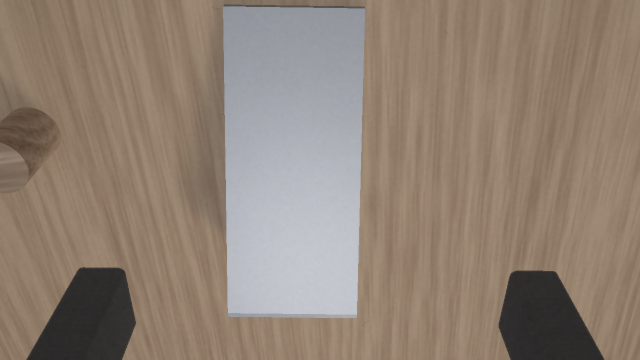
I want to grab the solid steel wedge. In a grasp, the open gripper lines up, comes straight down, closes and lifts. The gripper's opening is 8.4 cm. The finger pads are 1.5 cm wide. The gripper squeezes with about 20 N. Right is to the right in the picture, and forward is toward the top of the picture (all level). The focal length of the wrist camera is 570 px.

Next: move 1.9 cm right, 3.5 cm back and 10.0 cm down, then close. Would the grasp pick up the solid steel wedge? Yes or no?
No

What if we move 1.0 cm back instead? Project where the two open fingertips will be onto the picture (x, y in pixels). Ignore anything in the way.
(138, 331) and (496, 334)

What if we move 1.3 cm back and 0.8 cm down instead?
(149, 313) and (486, 316)

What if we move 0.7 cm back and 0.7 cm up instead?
(127, 345) and (507, 347)
